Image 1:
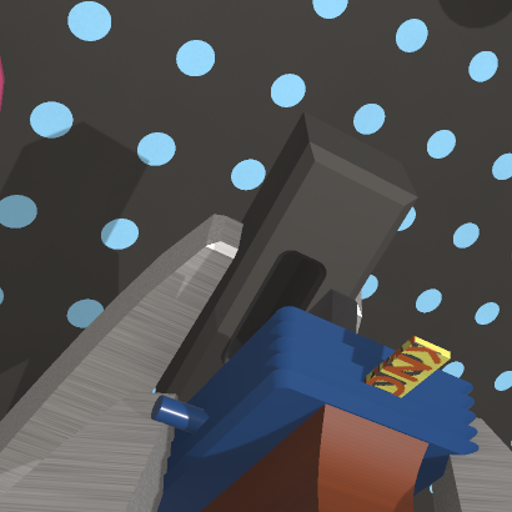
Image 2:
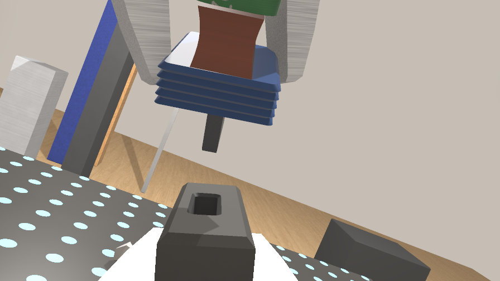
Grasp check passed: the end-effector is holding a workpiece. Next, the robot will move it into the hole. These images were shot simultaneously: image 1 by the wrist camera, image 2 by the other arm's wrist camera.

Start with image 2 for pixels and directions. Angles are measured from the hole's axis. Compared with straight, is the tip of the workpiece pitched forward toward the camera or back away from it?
The tip is pitched back away from the camera.
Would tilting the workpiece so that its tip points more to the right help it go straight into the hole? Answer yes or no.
yes
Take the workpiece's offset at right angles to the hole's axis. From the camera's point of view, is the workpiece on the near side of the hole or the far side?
The far side.
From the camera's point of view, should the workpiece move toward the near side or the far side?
Toward the near side.
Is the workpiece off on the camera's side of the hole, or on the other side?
the other side
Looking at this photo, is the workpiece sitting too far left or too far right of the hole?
It's sitting too far right.
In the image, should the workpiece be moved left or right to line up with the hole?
Left
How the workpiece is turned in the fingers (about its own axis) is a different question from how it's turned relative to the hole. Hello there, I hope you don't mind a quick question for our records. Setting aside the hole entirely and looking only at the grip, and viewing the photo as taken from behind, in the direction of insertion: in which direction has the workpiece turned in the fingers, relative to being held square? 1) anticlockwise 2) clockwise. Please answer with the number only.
2
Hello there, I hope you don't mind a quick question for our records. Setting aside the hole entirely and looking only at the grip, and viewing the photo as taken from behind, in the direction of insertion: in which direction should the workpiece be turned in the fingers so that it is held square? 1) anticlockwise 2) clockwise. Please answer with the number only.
1
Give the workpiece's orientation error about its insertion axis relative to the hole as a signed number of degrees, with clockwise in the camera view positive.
4°
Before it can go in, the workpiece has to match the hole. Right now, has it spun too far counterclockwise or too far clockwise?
clockwise
